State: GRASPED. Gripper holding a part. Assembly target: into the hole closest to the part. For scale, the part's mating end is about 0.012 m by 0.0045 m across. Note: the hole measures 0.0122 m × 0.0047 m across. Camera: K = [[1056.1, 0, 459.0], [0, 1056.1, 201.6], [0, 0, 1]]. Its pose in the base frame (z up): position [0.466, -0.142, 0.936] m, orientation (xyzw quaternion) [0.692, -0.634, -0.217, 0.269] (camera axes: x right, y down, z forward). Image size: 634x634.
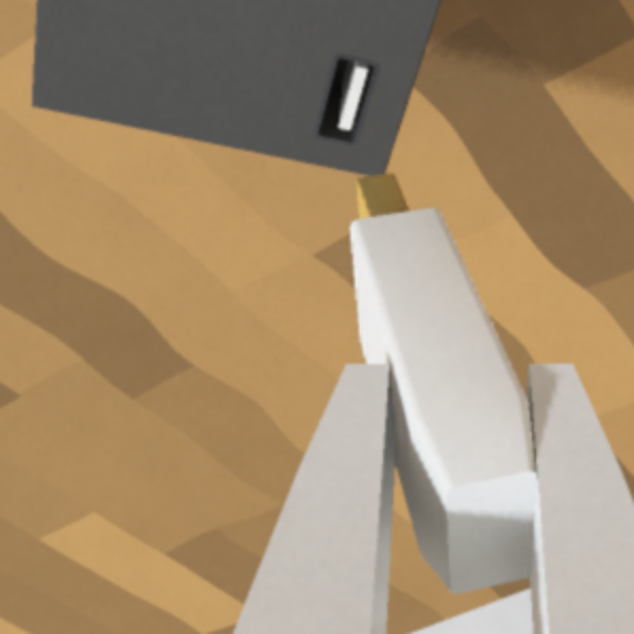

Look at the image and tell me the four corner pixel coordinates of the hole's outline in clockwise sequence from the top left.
[338, 57], [375, 66], [353, 142], [317, 135]
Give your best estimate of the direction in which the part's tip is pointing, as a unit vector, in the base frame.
[-0.18, 0.19, -0.97]
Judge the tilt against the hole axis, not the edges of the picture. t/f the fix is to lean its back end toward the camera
false
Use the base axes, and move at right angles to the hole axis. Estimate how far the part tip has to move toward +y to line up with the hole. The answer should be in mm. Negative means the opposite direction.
5
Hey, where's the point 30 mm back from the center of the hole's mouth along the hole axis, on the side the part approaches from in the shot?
[333, 266]
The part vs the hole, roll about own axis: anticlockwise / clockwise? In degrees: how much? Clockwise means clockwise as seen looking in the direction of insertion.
17 deg anticlockwise
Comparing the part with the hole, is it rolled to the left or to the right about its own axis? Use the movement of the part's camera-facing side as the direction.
left
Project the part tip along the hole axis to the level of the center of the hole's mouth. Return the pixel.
[380, 134]
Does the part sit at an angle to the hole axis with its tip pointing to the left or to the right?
left
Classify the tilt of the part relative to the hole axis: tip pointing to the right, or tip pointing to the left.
left
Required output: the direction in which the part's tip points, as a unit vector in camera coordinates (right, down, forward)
[-0.25, -0.50, 0.83]
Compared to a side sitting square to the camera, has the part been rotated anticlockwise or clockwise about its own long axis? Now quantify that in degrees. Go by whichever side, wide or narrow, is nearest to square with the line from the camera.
13 deg clockwise
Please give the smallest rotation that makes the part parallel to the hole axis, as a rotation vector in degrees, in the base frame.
[-11, -10, 0]
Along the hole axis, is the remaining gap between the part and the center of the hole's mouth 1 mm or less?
no
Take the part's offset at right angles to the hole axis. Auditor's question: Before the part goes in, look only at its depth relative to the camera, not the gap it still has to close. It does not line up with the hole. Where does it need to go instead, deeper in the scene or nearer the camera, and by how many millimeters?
Nearer the camera, 5 mm
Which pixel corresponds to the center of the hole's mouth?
[345, 101]
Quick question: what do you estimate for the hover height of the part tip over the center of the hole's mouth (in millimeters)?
17
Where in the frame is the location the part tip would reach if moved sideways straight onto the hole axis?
[339, 184]
